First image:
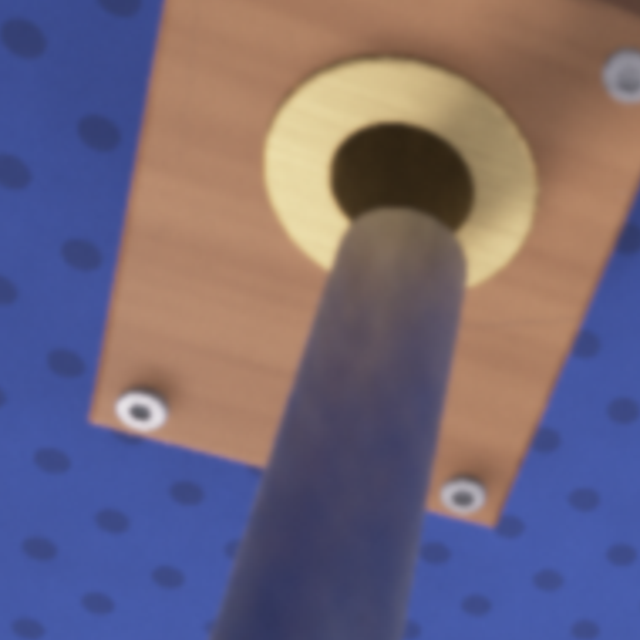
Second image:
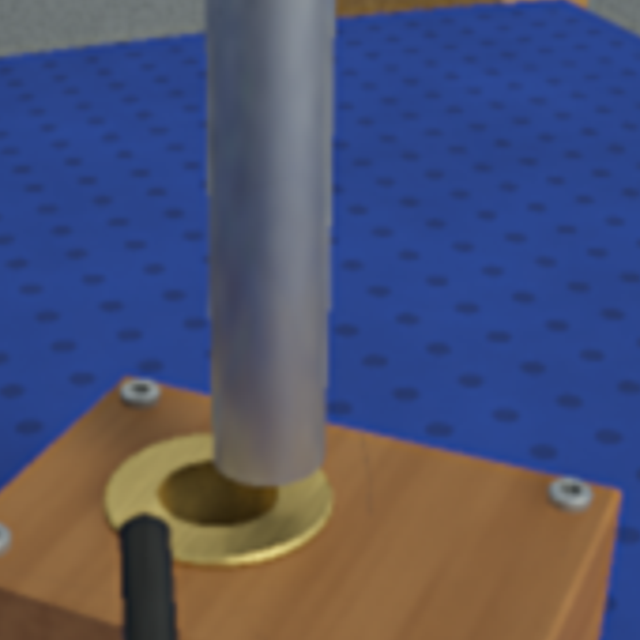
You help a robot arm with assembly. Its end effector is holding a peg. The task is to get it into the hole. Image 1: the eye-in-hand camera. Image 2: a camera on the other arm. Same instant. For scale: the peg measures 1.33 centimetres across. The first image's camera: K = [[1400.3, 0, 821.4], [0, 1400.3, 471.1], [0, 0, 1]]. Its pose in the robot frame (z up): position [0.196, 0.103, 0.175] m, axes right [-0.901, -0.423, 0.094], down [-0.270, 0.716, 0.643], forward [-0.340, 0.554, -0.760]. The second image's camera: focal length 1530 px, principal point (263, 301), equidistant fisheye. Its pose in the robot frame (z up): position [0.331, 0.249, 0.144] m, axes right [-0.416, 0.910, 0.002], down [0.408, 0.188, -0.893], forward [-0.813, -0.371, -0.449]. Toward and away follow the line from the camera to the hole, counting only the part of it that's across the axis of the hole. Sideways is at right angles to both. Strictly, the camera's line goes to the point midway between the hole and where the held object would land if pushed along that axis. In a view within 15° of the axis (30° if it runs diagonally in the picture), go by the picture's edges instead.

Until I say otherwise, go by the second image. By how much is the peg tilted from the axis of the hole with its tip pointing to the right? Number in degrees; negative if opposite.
0
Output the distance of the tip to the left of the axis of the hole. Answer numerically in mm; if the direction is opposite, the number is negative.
-6.0
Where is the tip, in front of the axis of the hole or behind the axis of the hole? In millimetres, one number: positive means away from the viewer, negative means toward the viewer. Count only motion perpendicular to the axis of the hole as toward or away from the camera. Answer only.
-0.4
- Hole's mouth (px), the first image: (402, 186)
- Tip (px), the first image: (402, 265)
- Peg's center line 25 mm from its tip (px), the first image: (365, 412)
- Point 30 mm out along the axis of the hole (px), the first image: (356, 354)
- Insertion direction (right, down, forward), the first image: [-0.09, -0.64, 0.76]
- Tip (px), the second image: (268, 455)
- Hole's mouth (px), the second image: (218, 492)
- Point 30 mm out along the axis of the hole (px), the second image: (214, 266)
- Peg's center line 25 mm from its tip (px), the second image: (269, 263)
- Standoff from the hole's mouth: 5.5 mm
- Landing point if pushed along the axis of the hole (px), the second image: (268, 493)
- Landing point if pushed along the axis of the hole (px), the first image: (409, 237)
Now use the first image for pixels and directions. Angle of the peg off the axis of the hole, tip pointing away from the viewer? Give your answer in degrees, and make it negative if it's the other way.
0
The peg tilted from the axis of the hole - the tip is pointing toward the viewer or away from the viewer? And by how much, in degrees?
0 degrees
